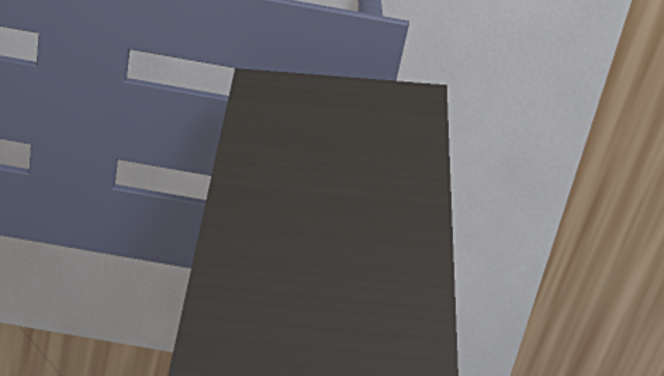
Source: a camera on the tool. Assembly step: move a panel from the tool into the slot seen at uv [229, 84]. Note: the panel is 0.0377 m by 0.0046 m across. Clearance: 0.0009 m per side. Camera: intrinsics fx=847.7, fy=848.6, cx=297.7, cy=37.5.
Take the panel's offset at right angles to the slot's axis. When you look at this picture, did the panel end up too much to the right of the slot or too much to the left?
right

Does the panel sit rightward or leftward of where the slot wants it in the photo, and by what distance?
Rightward, 20 mm

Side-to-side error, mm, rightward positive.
20 mm

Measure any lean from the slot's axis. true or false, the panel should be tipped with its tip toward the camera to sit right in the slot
false

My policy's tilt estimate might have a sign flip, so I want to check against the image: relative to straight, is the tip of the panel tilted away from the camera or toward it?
The tip is tilted toward the camera.

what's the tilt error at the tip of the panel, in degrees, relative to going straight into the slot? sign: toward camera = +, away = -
+23°

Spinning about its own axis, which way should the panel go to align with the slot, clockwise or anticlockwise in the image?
It should go clockwise.

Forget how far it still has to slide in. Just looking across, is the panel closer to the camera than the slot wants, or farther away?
closer
